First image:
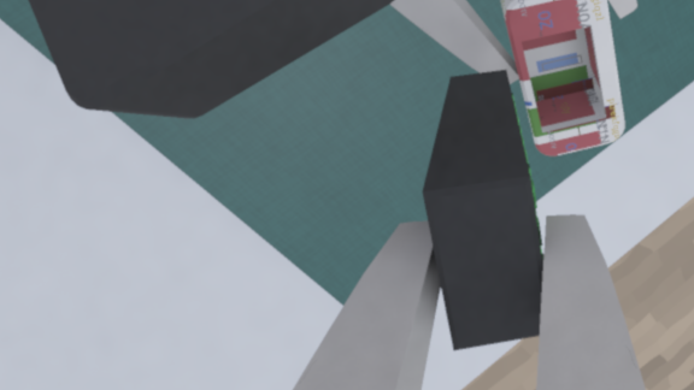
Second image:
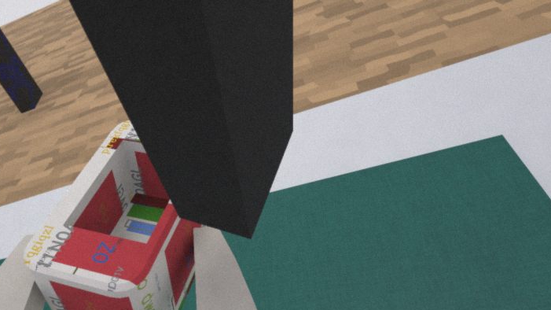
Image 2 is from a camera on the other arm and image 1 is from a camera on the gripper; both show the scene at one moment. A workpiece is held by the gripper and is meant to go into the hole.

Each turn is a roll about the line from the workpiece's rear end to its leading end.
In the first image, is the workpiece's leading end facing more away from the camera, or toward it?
away

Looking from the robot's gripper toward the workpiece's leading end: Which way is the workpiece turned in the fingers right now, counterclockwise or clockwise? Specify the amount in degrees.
4° counterclockwise

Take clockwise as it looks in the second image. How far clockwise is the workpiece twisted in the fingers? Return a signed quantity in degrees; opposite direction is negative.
-4

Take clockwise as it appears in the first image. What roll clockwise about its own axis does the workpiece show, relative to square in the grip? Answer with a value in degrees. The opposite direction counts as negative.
-4
